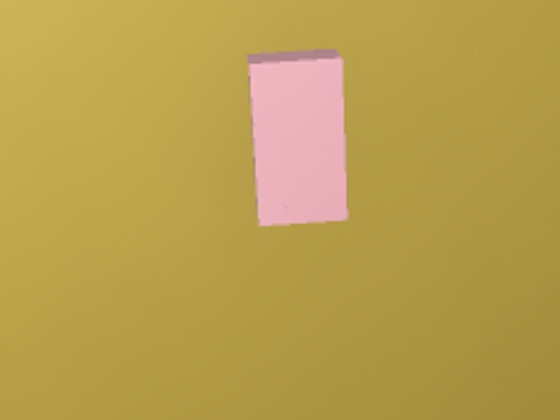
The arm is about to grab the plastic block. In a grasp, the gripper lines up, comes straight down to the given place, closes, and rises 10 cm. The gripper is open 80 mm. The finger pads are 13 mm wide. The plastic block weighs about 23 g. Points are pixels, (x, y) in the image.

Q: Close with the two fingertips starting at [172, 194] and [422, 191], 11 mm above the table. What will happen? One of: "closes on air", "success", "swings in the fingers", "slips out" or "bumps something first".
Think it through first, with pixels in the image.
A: Way in: clear.
The fingers overlap it by 7 mm from their tips.
Width at the pads: 28 mm
Once gripped, the pads press on it head-on.
Weight: about 23 g
Center of mass: [296, 136], 18 mm horizontally from the middle of where it's gripped
The pads can hold that.
Answer: success
